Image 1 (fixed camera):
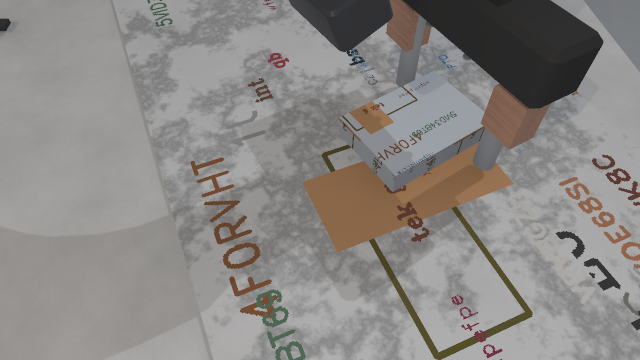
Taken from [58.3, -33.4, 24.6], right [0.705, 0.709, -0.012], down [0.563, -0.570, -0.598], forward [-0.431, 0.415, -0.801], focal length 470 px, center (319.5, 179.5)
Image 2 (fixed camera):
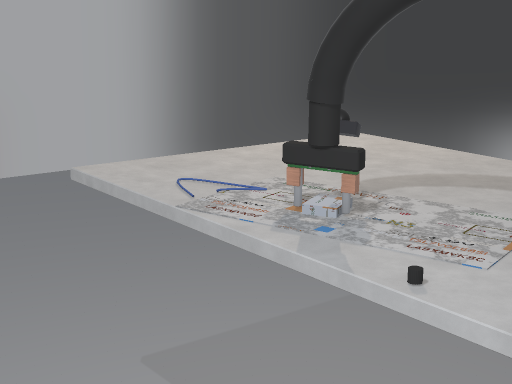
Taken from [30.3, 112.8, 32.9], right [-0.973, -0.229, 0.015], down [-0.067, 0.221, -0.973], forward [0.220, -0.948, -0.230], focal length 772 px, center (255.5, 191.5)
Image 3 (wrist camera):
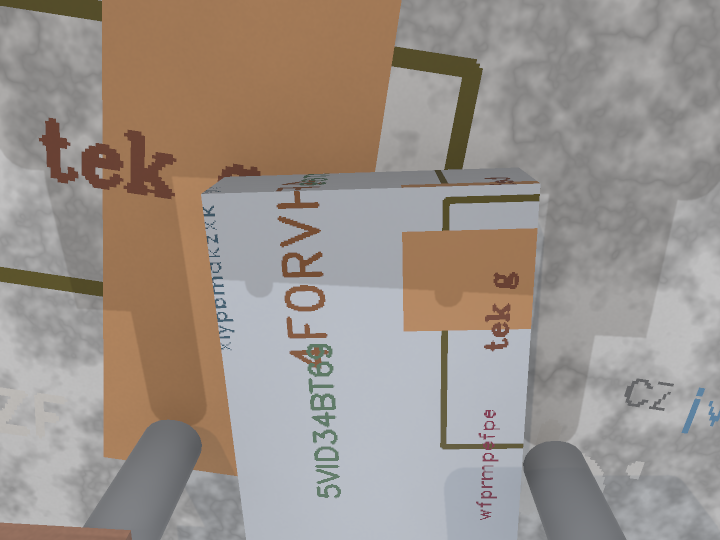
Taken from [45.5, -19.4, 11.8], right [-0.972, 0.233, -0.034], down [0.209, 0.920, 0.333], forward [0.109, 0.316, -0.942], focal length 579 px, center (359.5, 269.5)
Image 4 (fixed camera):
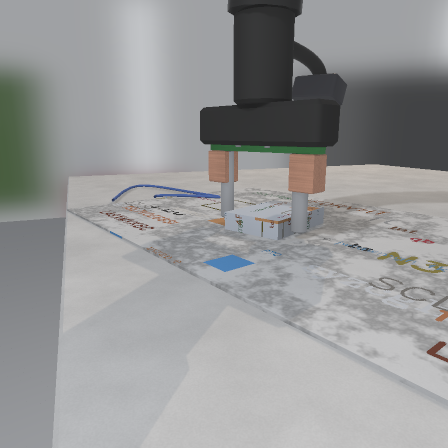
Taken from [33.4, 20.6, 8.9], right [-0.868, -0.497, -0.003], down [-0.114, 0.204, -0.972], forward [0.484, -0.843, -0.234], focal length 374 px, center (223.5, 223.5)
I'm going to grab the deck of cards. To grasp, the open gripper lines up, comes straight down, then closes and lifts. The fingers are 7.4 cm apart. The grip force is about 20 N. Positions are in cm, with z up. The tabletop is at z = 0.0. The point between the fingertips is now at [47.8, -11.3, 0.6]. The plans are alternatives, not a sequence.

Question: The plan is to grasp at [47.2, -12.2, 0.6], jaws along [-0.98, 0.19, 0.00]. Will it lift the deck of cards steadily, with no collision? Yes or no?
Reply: Yes

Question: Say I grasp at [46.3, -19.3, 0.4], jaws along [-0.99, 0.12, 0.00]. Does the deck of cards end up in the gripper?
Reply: No

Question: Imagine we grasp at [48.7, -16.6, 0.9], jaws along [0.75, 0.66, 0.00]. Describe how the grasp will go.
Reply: It slips out as the fingers close.

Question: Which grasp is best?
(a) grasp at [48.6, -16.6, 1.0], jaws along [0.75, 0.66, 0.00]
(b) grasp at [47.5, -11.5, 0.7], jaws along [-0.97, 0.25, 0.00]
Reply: (b)

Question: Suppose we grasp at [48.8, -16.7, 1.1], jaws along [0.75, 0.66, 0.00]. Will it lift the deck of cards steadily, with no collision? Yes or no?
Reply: No

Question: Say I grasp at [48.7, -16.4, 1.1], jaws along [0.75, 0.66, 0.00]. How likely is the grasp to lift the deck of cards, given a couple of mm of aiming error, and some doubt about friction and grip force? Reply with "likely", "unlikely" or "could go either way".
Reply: unlikely

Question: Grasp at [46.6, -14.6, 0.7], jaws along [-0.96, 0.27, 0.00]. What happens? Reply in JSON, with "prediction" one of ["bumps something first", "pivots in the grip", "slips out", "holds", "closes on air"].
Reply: {"prediction": "holds"}

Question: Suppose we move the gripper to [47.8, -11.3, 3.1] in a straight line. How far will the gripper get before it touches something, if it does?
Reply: All the way

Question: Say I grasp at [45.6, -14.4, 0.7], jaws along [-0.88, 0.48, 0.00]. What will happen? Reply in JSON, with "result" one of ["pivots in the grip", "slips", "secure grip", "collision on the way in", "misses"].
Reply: {"result": "collision on the way in"}

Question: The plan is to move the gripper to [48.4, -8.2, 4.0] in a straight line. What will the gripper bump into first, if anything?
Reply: Nothing
